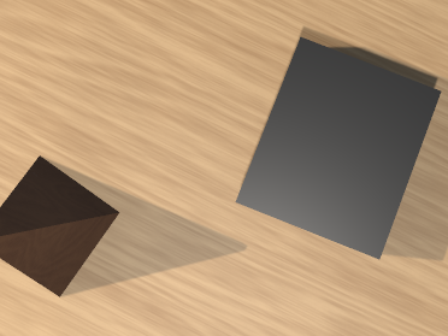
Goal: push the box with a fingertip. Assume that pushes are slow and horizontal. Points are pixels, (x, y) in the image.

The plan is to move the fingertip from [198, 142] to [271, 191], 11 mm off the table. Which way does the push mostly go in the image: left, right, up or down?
right

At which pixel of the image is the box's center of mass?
[336, 147]

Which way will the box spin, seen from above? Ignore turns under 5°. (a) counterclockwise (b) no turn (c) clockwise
a
